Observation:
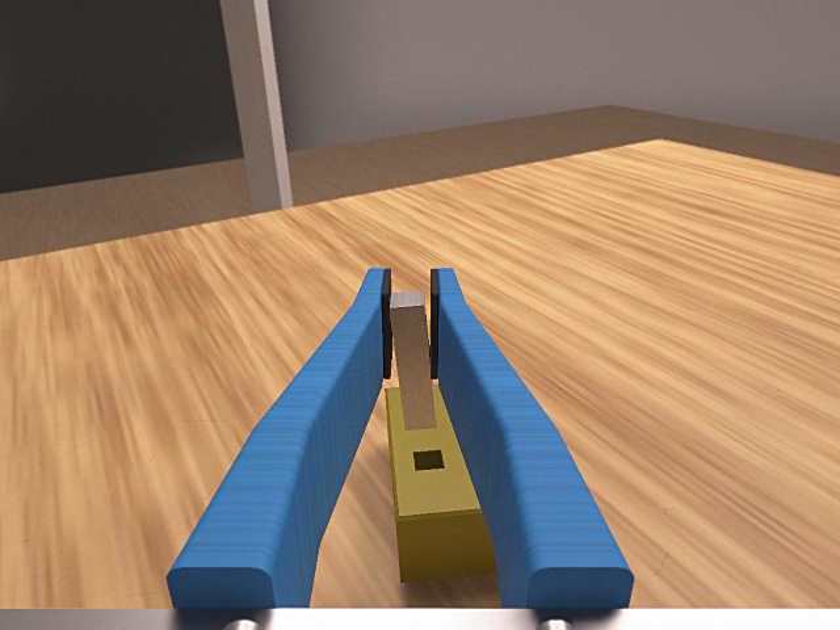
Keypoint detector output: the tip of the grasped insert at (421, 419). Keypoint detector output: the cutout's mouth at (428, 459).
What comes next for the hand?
Swing the grasped insert's rear end 3.6° right, pivoting on its tip. Roll it 5.5° counterclockwise, as seen from its rear end. Shift the grasped insert 1.6 mm right and 12.6 mm farther from the camera. Then slide it straight in.
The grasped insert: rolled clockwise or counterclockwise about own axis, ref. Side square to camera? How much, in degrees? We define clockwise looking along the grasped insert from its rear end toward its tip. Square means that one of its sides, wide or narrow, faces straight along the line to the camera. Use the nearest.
Clockwise, 3.9°
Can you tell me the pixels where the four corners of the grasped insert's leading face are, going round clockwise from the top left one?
(405, 411), (436, 409), (436, 428), (405, 430)
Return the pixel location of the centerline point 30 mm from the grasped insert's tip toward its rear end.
(409, 320)
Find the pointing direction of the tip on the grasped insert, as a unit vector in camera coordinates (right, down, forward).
[0.10, 0.89, 0.46]
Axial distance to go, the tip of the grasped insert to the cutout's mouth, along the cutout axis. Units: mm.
23.8 mm
